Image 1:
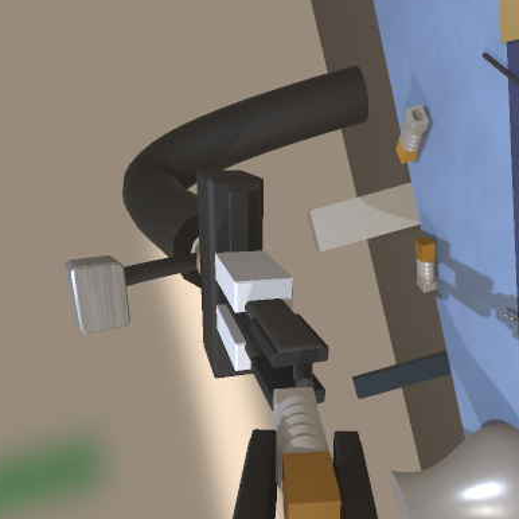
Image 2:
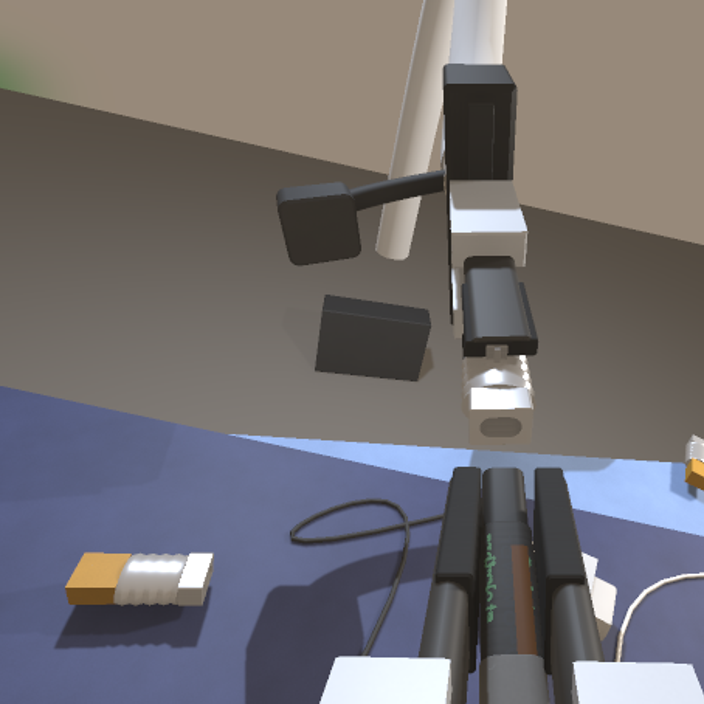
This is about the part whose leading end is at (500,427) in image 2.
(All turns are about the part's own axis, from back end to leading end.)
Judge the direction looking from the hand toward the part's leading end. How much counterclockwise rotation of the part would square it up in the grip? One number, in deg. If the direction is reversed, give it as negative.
0
